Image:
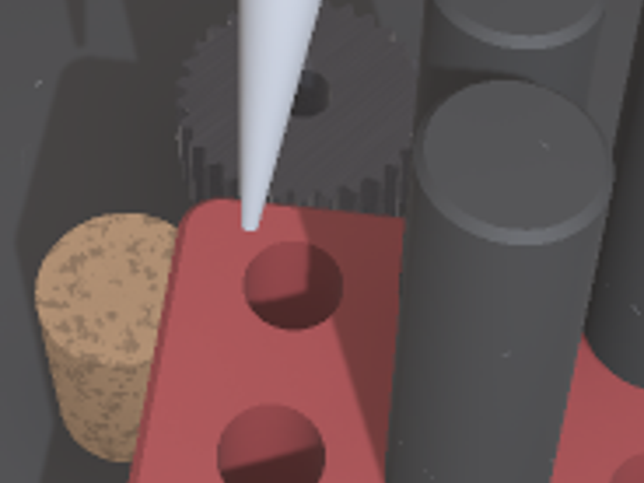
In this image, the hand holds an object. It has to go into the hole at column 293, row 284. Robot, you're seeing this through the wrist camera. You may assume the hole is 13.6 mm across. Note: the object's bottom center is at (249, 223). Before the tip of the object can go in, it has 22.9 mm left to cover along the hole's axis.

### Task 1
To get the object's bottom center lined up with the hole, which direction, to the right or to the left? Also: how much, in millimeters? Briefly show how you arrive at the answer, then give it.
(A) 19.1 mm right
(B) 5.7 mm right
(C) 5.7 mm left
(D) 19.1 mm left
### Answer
Bottom at (249, 223), hole at (293, 284)
Gap along the axis ≈ 22.9 mm
Pushed straight in, it lands at (249, 326)
Its miss has a component of 43.0 px to the left
Scale that way ≈ 7.52 px/mm
Offset = 43.0 / 7.52 = 5.7 mm
Answer: B
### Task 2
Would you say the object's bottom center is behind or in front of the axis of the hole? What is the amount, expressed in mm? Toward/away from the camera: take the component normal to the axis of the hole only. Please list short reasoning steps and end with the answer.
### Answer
Bottom at (249, 223), hole at (293, 284)
Gap along the axis ≈ 22.9 mm
Pushed straight in, it lands at (249, 326)
Its miss has a component of 42.4 px toward the viewer
Scale that way ≈ 6.75 px/mm
Offset = 42.4 / 6.75 = 6.3 mm
Answer: 6.3 mm in front
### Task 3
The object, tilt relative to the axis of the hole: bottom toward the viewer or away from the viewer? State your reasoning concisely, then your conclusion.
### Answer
If it were straight, the object would be seen about 34° from end-on
It's seen about 41° from end-on
Its upper end leans 41 - 34 = 7° away from the viewer, so its bottom points toward the viewer
Answer: toward
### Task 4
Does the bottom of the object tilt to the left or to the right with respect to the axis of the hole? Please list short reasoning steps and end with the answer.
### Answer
Bottom at (249, 223)
30 mm back along its center line: (273, 47)
If it were straight, that would be at (249, 67)
The difference has a component of 24.1 px to the right
At about 8.8 px/mm, that's 24.1 / 8.8 = 2.7 mm
Its upper end leans asin(2.7 / 30) = 5° that way, so its bottom points to the left
Answer: left
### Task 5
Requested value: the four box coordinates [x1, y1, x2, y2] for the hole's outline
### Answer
[243, 240, 343, 330]
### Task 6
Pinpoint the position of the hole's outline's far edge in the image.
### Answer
(293, 240)
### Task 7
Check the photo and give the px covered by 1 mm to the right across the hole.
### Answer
7.4
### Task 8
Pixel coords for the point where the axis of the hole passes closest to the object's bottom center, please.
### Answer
(295, 181)
